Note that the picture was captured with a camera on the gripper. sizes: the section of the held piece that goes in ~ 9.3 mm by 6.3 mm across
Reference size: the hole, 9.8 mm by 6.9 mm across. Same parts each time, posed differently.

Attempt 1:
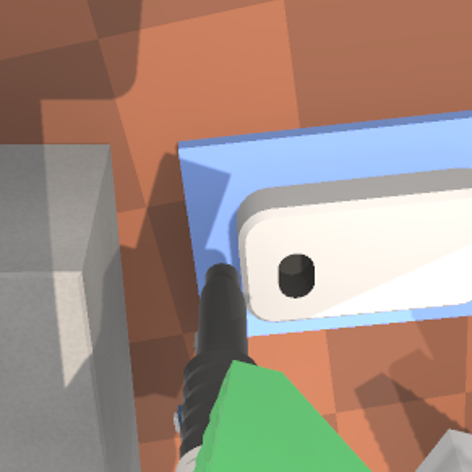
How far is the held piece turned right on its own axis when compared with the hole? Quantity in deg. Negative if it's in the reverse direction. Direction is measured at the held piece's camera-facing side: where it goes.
1
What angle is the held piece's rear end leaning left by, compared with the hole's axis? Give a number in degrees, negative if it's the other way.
2

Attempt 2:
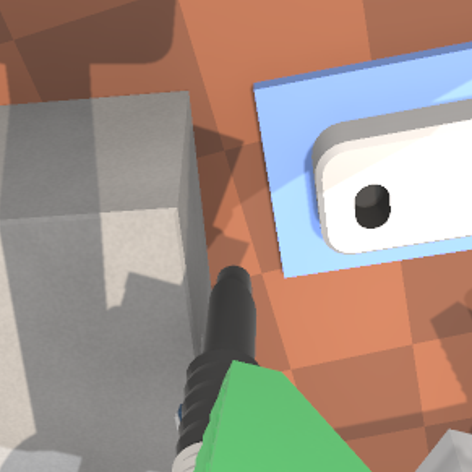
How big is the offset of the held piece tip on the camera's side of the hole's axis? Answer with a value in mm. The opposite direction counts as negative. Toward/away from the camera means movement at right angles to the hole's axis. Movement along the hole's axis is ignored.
-3
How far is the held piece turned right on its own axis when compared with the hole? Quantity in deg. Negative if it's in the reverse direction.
3
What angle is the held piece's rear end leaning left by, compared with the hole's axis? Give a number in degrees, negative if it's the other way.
3
